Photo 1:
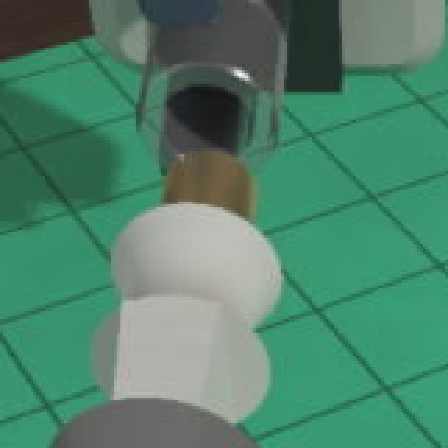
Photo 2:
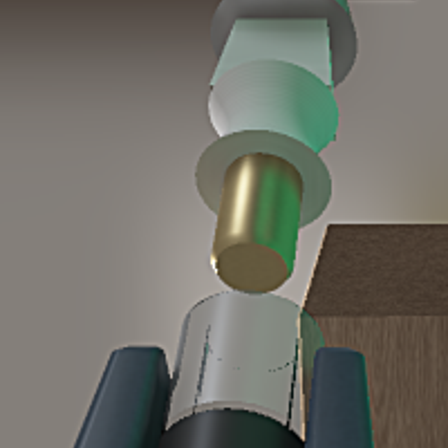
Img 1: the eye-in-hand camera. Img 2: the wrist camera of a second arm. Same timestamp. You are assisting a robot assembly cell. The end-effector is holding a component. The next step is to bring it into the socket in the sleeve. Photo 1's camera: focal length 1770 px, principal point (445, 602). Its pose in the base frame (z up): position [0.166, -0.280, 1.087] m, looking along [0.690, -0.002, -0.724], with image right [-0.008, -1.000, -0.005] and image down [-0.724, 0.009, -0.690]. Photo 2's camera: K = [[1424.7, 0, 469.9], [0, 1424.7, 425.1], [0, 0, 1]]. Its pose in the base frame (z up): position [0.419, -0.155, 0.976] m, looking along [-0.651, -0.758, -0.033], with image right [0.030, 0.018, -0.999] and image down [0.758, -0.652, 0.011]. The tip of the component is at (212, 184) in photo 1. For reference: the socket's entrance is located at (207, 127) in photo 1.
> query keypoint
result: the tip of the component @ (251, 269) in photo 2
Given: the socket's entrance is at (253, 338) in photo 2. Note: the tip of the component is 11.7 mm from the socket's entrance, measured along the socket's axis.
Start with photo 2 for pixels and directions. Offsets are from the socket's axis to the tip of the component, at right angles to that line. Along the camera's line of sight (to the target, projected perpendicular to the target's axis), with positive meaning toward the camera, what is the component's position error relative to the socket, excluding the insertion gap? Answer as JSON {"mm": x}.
{"mm": -2}
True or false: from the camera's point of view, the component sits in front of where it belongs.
False
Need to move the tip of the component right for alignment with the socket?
yes
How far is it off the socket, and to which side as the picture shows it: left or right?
1 mm to the left
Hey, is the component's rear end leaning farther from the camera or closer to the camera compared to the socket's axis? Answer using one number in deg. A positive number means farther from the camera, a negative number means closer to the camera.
-1
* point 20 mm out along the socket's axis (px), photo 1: (189, 252)
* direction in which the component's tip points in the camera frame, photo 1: [0.02, -0.75, 0.67]
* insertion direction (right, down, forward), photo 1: [-0.01, -0.75, 0.66]
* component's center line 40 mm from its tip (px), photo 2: (284, 39)
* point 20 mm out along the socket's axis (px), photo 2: (272, 205)
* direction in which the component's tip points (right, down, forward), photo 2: [0.00, 0.77, -0.63]
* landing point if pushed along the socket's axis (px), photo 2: (239, 349)
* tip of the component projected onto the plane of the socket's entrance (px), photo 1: (221, 113)
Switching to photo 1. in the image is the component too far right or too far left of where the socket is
too far right
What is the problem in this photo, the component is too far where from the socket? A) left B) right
B
